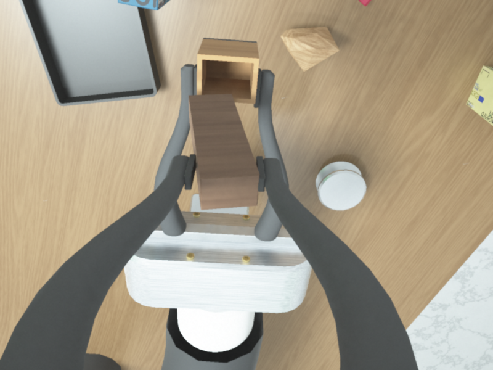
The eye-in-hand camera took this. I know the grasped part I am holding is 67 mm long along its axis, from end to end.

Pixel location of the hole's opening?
[227, 79]
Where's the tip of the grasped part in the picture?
[210, 107]
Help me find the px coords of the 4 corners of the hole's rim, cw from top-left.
[201, 59], [254, 63], [251, 99], [201, 95]
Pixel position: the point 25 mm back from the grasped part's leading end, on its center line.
[216, 133]
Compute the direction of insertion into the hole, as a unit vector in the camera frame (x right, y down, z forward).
[0.00, -0.52, 0.85]
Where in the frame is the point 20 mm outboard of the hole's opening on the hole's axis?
[225, 94]
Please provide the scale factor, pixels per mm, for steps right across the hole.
2.2
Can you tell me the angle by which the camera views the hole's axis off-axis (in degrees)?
18
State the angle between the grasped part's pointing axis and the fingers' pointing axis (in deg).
13
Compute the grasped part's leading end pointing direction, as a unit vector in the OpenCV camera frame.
[-0.17, -0.58, 0.79]
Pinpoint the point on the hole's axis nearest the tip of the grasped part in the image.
[226, 82]
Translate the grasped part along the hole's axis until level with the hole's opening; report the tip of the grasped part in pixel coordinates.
[210, 104]
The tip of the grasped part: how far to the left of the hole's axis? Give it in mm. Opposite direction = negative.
5.8
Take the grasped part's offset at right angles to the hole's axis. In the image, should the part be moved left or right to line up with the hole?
Right
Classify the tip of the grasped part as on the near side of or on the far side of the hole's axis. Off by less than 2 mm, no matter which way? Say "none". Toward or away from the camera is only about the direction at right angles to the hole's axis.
far side
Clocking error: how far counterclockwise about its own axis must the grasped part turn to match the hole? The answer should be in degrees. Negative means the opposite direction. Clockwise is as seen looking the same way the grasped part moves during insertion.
-2
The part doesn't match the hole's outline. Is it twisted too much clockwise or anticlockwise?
anticlockwise
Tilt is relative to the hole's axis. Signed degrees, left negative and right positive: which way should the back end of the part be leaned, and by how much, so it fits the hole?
-10°
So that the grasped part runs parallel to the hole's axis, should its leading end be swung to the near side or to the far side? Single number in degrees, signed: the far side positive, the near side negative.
3
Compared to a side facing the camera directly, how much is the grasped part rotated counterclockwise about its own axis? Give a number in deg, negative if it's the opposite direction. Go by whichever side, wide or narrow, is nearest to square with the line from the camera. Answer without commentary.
-11
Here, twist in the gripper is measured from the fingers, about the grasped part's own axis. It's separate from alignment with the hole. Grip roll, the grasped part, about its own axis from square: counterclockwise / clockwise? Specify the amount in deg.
0 degrees
